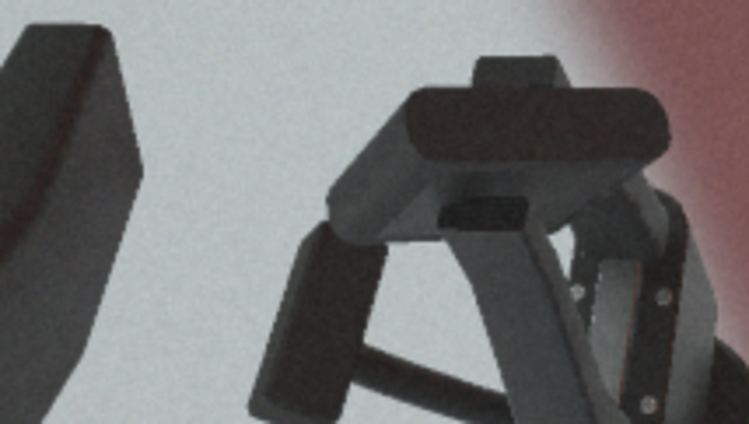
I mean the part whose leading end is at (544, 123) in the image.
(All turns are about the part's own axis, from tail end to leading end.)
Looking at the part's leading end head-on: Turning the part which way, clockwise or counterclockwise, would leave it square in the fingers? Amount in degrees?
Clockwise, 23.7°
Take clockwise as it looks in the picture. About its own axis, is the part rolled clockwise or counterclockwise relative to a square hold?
Counterclockwise
